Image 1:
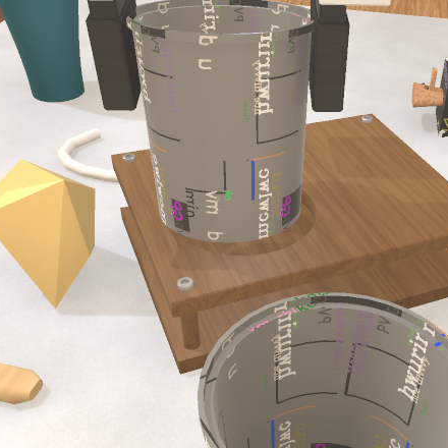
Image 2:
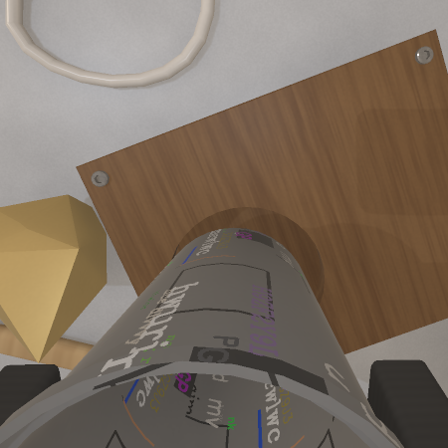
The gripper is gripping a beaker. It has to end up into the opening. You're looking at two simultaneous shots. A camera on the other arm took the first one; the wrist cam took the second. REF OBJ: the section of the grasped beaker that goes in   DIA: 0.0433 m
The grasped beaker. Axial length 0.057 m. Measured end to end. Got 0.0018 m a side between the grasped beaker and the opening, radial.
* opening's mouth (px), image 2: [247, 282]
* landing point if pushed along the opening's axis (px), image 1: [231, 217]
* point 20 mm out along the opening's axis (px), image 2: [245, 332]
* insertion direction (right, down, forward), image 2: [-0.02, -0.14, 0.99]
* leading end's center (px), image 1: [231, 208]
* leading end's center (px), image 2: [234, 302]
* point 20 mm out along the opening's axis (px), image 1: [241, 154]
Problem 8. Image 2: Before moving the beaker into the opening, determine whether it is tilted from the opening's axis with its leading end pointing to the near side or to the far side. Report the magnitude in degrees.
far side, 7°
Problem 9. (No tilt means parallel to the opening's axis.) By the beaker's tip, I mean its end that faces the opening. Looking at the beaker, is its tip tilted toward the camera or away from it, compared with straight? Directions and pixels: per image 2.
away
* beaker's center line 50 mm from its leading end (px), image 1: [224, 40]
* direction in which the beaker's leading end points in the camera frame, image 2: [-0.02, -0.01, 1.00]
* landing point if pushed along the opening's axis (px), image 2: [235, 294]
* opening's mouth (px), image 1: [243, 210]
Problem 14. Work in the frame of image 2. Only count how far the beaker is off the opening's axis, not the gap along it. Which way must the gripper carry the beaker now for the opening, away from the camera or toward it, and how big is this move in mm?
Toward the camera, 4.2 mm.
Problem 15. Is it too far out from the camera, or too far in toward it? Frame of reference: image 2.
Too far out from the camera, 4.2 mm.
